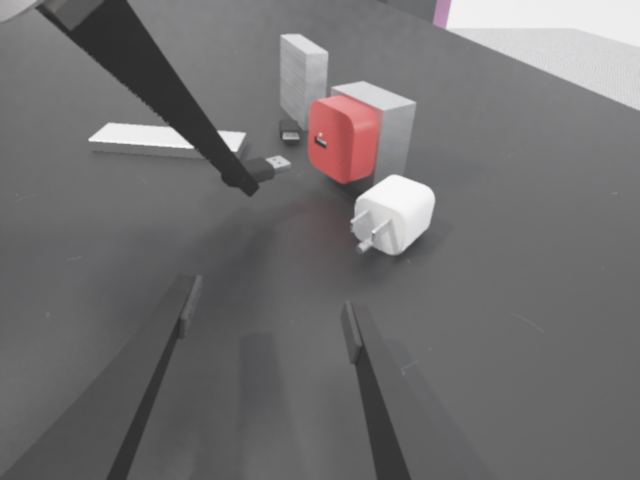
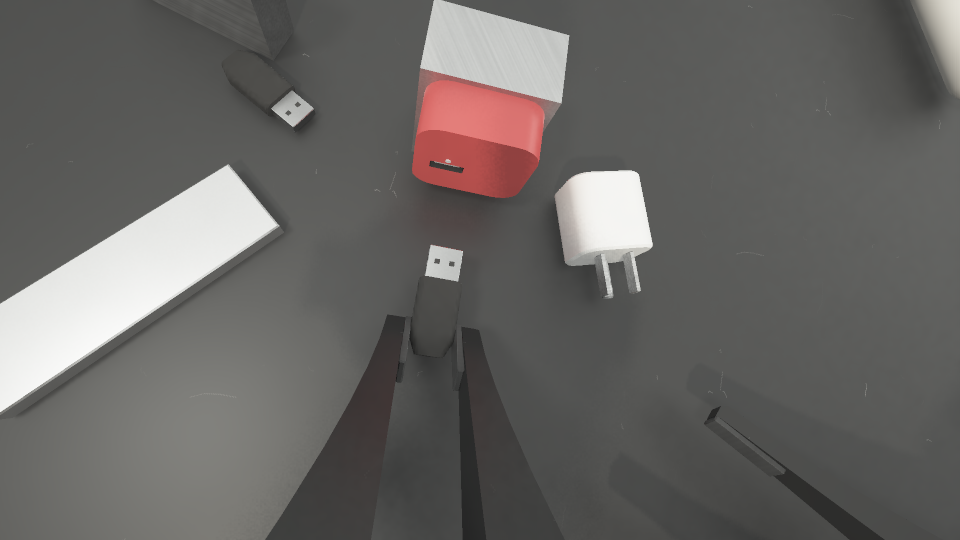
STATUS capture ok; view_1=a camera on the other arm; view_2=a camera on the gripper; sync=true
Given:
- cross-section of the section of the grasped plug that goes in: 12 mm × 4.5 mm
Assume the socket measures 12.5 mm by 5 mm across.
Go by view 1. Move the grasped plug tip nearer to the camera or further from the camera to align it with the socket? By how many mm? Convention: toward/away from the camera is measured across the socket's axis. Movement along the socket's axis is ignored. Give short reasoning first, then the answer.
View 1: tip at (285, 162), socket at (320, 142)
View 2: tip at (446, 248), socket at (446, 167)
Let g be the gap along the axis, d the offset away from view 1's camera, and s the offset downward in view 1
s ≈ 6.0 mm
In view 1 it looks 22.7 mm out along the axis: 0.82 g + 0.57 d - 0.01 s = 22.7
In view 2 it looks 5.1 mm across the axis (right is positive): -0.89 d + 0.46 s = 5.1
Solving: g = 29.6 mm, d = -2.6 mm
=> Further, 2.6 mm
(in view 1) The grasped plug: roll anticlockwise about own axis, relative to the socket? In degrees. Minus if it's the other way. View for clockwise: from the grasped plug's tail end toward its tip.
0
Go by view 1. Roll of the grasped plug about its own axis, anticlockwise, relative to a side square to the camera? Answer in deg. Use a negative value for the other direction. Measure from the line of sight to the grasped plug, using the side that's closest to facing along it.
-30
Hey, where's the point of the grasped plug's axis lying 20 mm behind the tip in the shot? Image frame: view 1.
(255, 170)
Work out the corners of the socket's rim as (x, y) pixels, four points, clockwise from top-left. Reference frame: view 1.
(314, 135), (326, 142), (326, 150), (314, 142)
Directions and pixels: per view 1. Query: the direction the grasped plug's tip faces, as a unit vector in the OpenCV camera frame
[0.80, -0.32, 0.51]
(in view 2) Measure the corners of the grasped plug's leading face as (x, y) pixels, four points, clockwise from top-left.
(430, 244), (463, 250), (461, 253), (429, 247)
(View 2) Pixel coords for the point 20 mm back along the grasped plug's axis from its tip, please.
(437, 302)
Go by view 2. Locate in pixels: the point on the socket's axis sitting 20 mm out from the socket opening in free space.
(437, 217)
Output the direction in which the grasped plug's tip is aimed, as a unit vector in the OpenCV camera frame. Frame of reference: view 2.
[0.14, -0.96, 0.24]
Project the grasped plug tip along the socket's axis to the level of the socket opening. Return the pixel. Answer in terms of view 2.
(458, 174)
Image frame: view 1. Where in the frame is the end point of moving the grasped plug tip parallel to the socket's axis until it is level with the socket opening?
(325, 151)
